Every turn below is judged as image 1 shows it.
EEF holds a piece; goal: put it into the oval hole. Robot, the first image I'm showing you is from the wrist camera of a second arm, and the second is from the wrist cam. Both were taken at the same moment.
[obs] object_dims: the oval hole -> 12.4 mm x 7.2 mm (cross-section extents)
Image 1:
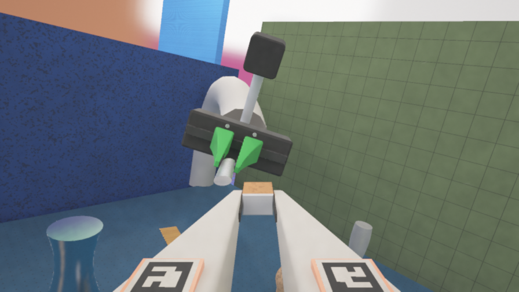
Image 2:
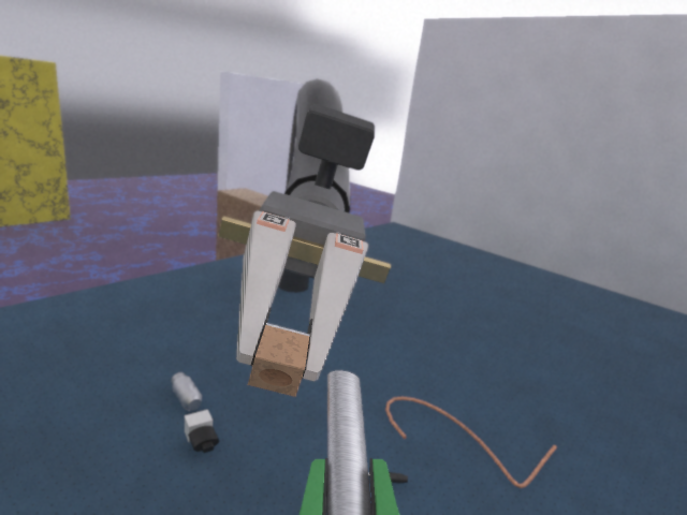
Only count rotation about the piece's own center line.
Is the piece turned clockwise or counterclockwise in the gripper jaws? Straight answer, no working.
counterclockwise
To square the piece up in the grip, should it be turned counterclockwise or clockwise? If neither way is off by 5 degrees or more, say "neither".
clockwise
